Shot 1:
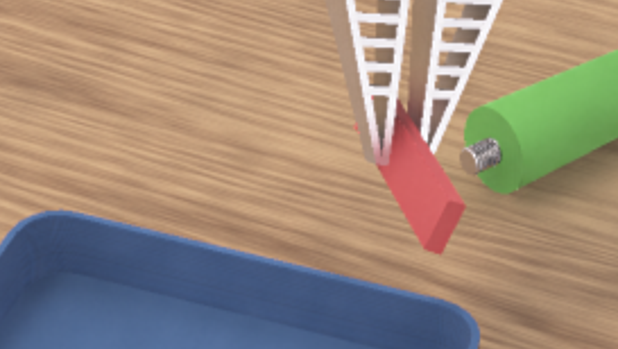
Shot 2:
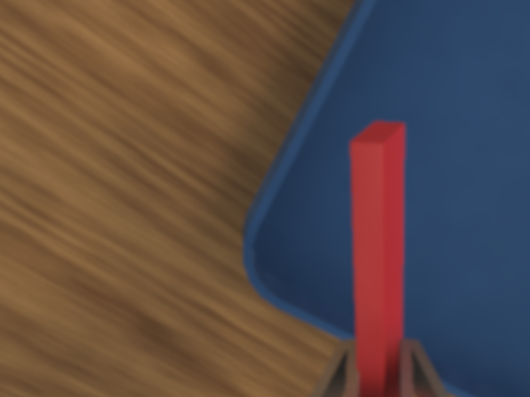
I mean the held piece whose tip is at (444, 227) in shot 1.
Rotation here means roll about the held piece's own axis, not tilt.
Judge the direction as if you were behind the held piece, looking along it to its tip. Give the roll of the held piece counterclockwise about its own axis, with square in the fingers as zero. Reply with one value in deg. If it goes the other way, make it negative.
16

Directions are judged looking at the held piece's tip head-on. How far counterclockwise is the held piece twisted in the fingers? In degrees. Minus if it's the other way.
-16
